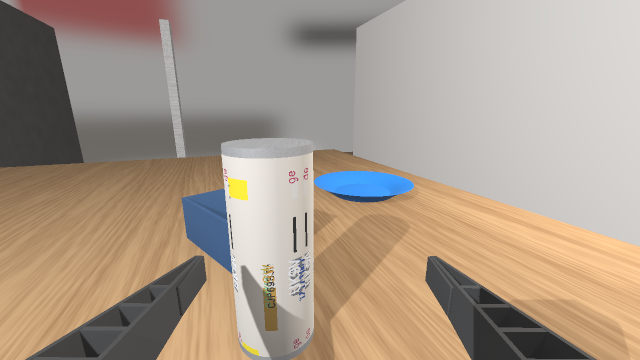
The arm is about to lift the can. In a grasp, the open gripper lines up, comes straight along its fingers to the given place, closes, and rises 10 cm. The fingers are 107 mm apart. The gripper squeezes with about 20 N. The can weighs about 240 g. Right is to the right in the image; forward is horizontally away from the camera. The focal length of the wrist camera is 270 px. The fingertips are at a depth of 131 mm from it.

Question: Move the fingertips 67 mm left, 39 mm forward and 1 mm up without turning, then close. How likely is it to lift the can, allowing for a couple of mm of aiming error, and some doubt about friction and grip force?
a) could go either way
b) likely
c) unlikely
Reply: c

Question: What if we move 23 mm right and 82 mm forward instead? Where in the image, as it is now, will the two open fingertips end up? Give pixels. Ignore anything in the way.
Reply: (278, 208) and (416, 208)

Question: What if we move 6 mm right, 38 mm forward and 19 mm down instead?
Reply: (242, 261) and (410, 261)

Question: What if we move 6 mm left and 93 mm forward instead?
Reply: (244, 203) and (375, 203)

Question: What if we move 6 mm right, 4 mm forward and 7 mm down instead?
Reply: (221, 276) and (432, 276)

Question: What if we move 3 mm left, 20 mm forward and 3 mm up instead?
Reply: (214, 242) and (408, 242)

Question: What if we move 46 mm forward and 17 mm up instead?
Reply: (232, 202) and (401, 202)

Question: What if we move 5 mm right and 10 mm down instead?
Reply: (216, 286) and (433, 286)

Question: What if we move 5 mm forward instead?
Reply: (209, 262) and (422, 262)
